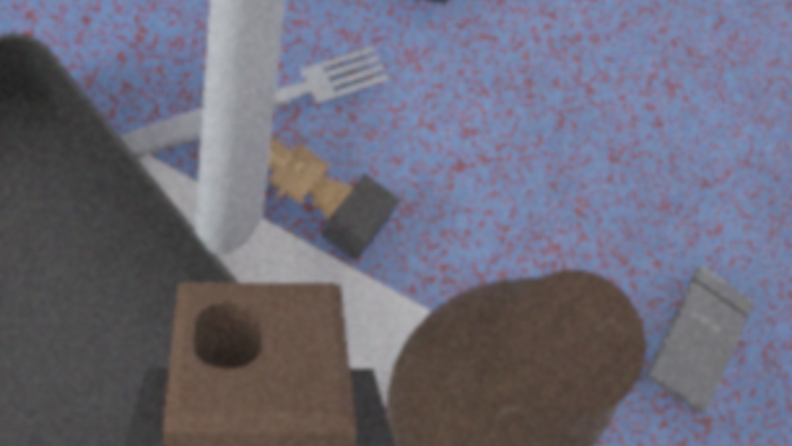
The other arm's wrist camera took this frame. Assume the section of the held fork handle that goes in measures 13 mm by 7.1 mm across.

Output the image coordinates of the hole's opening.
[227, 334]

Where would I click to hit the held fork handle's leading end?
[227, 243]

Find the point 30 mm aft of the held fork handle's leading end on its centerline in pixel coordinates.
[241, 81]

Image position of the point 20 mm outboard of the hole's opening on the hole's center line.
[225, 241]

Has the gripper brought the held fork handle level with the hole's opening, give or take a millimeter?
no

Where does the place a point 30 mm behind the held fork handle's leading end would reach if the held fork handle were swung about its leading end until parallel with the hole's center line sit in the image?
[224, 82]

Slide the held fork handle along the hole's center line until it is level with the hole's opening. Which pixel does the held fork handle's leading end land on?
[229, 322]

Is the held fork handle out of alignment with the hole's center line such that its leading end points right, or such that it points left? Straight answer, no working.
left

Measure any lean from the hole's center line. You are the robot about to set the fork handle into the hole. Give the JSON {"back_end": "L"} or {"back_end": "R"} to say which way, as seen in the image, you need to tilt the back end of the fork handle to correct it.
{"back_end": "L"}

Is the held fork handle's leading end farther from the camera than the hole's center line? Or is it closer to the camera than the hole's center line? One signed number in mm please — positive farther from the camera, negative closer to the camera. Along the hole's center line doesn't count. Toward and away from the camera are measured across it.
3.3

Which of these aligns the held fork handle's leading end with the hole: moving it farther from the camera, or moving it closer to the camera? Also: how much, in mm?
closer, 3.3 mm

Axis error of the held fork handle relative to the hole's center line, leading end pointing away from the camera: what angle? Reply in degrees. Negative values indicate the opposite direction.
-1

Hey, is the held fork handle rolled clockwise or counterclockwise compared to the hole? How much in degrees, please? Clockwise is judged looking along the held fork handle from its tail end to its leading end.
clockwise, 39°

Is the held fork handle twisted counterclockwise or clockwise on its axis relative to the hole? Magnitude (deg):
clockwise, 39°
